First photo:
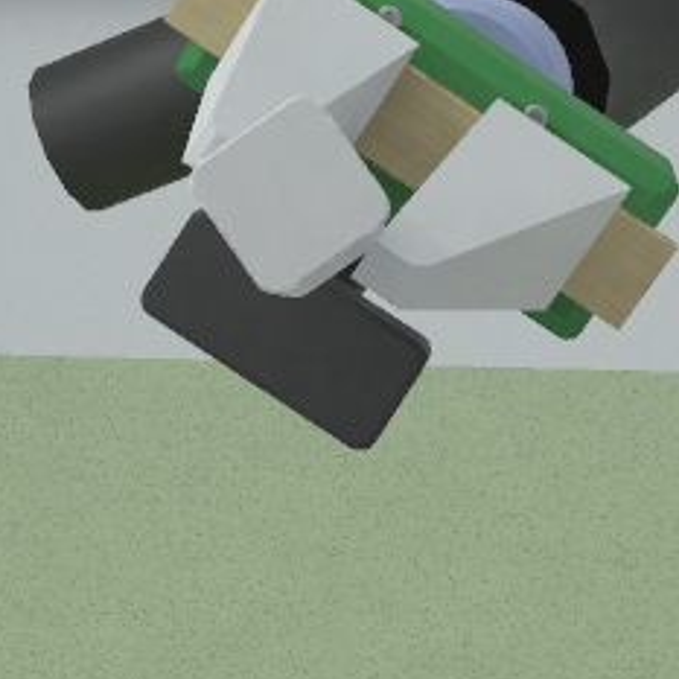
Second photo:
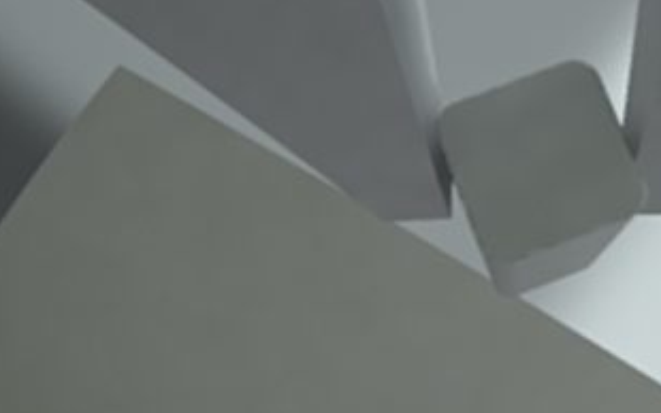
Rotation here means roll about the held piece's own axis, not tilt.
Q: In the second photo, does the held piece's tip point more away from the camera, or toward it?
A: away

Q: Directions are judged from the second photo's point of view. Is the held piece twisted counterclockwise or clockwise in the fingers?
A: counterclockwise

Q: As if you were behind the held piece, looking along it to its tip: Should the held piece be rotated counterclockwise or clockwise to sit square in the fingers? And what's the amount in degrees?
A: 21° clockwise

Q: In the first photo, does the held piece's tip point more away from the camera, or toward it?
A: toward
